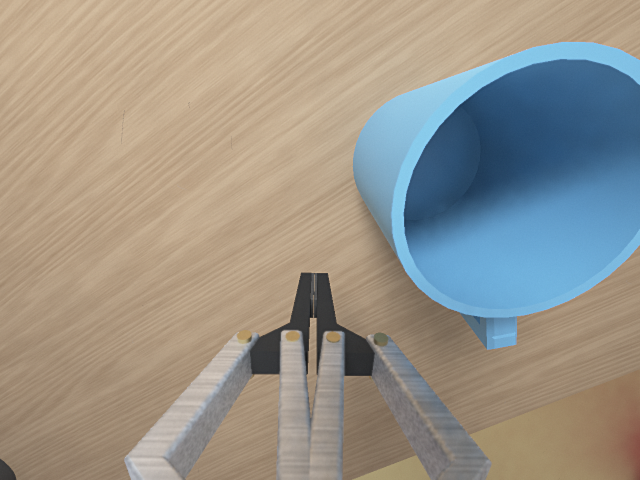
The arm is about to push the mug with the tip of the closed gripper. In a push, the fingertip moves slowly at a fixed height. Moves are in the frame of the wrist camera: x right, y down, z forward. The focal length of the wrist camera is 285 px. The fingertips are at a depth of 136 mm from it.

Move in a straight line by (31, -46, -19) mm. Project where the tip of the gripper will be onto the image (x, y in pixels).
(388, 176)

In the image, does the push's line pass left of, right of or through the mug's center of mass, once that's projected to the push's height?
Left of it

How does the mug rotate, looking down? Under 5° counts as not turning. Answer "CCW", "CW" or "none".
CW

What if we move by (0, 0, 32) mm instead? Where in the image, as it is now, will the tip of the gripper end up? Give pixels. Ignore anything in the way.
(315, 273)

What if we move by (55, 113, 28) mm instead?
(410, 469)
